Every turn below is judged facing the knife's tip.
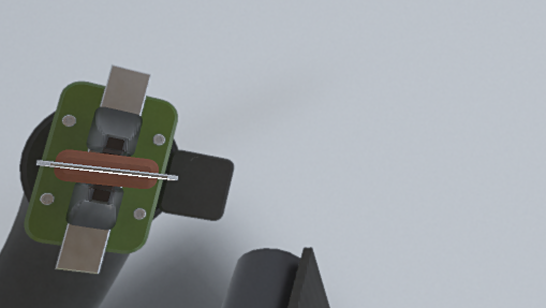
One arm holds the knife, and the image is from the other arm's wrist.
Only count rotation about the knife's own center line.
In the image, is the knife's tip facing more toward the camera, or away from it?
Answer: Toward
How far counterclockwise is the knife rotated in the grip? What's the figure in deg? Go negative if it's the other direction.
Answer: 5
